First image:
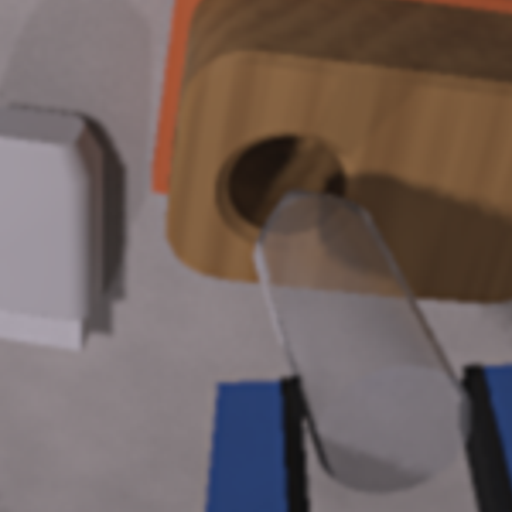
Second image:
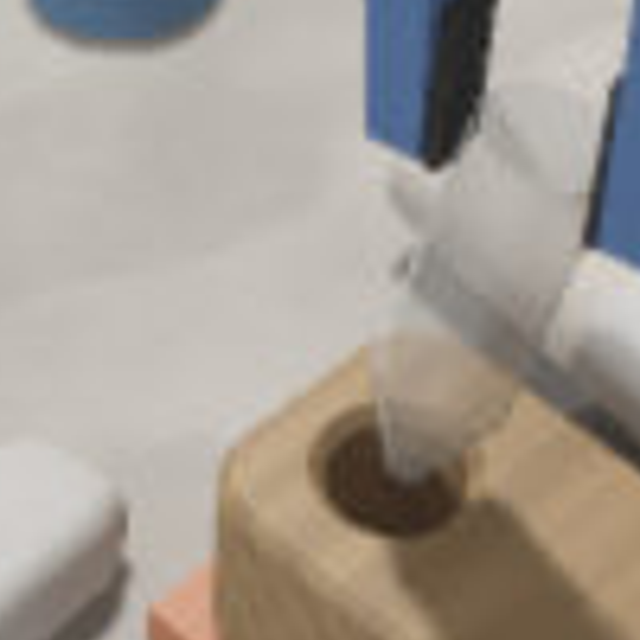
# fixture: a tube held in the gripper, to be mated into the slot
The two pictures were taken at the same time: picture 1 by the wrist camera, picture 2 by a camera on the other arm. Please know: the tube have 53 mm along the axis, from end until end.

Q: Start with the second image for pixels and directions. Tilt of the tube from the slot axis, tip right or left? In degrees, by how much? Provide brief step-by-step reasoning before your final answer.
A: Tip at (404, 468)
50 mm back along its center line: (542, 153)
If it were straight, that would be at (446, 153)
The difference has a component of 94.8 px right
At about 10.0 px/mm, that's 94.8 / 10.0 = 9.5 mm
Its rear end leans asin(9.5 / 50) = 11° that way, so its tip points left
So: 11° left
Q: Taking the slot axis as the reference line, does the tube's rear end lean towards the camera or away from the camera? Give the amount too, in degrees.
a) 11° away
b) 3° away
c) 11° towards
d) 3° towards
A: b
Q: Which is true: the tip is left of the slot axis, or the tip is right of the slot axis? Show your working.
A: Tip at (404, 468), slot at (397, 469)
Gap along the axis ≈ 1.6 mm
Pushed straight in, it lands at (403, 476)
Its miss has a component of 7.1 px right
Scale that way ≈ 8.89 px/mm
Offset = 7.1 / 8.89 = 0.8 mm
So: Right
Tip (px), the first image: (296, 202)
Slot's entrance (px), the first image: (287, 193)
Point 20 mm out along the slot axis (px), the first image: (293, 282)
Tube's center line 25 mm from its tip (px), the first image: (335, 293)
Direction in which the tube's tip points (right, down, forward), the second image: [-0.35, 0.69, 0.64]
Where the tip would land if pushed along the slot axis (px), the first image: (296, 195)
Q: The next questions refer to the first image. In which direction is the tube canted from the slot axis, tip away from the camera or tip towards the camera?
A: Away
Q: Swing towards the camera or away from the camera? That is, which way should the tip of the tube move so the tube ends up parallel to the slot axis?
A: Towards
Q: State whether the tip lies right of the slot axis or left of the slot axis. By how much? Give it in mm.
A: 1.1 mm right
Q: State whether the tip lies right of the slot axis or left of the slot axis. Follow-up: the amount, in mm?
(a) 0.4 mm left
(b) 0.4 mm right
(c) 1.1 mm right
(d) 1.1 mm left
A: c
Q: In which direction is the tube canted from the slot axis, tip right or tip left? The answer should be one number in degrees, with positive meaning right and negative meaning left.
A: -9
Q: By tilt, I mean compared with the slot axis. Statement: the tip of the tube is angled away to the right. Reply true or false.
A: false
